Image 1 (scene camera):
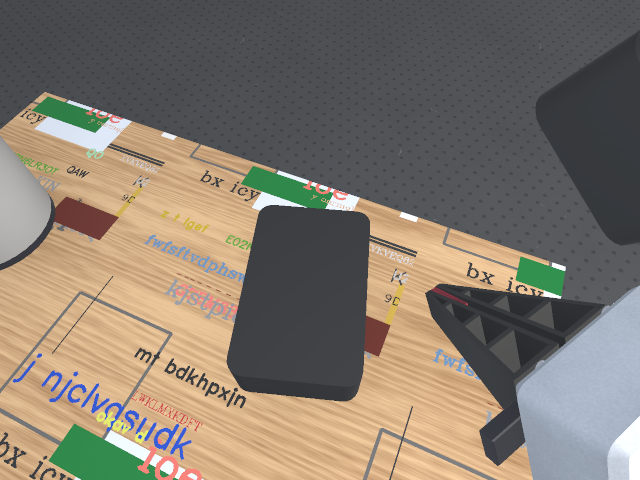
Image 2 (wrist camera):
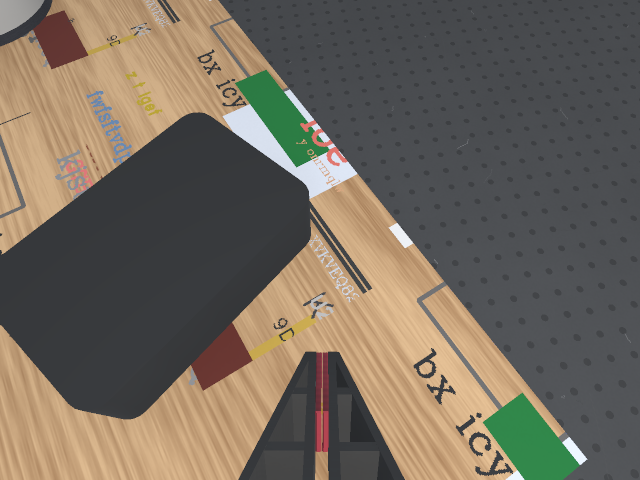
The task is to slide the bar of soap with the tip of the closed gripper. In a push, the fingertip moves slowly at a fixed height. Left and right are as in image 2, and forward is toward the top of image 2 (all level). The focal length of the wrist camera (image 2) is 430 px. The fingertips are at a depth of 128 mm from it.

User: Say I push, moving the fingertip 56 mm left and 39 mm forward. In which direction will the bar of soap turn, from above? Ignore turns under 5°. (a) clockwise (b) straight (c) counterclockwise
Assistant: b

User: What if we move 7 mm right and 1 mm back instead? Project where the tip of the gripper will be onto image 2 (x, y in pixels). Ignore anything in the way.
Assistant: (345, 375)
